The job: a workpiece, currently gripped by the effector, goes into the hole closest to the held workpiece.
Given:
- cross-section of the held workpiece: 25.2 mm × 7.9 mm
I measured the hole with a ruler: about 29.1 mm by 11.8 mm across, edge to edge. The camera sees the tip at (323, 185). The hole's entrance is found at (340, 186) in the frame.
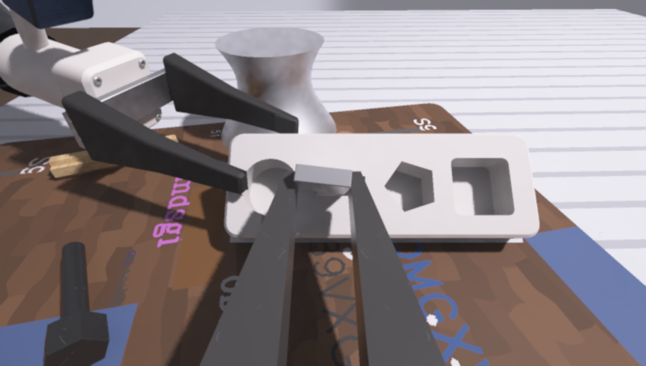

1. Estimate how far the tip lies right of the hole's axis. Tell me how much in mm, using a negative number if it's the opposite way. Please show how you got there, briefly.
Tip at (323, 185), hole at (340, 186)
Gap along the axis ≈ 2.1 mm
Pushed straight in, it lands at (323, 185)
Its miss has a component of 17.6 px left
Scale that way ≈ 1.71 px/mm
Offset = 17.6 / 1.71 = 10.3 mm
Final answer: -10.3
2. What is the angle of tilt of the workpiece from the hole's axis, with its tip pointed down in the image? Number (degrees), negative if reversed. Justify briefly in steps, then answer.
Tip at (323, 185)
30 mm back along its center line: (323, 178)
If it were straight, that would be at (323, 172)
The difference has a component of 5.9 px down in the image
At about 2.03 px/mm, that's 5.9 / 2.03 = 2.9 mm
Its rear end leans asin(2.9 / 30) = 6° that way, so its tip points up in the image
Final answer: -6
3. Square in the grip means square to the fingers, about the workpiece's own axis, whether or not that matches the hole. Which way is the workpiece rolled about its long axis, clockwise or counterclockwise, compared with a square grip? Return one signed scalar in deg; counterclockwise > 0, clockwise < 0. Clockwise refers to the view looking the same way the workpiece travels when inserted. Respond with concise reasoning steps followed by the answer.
Across its tip, its midline runs from (302, 182) to (344, 187)
Square in the fingers, that would run from (301, 185) to (344, 185)
So it's rolled about 7° clockwise
Final answer: -7
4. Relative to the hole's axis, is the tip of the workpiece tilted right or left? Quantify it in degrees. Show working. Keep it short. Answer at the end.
Tip at (323, 185)
30 mm back along its center line: (323, 178)
If it were straight, that would be at (323, 172)
The difference has a component of 0.0 px right
At about 2.09 px/mm, that's 0.0 / 2.09 = 0.0 mm
Its rear end leans asin(0.0 / 30) = 0° that way
Final answer: 0°
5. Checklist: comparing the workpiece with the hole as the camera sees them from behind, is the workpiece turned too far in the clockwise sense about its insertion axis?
Yes
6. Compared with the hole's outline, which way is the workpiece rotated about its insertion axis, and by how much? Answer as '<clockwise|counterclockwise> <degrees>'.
clockwise 7
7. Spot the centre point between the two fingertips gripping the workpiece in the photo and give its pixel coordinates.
(322, 179)
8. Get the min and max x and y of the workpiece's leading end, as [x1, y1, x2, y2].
[301, 176, 344, 193]
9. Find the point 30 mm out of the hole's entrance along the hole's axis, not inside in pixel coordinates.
(344, 174)
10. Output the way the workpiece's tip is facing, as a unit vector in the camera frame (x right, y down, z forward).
[0.00, 0.11, 0.99]
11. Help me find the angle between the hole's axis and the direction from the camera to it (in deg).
12°
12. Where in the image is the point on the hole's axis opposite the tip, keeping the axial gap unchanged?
(340, 185)
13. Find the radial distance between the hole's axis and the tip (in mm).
10.2 mm
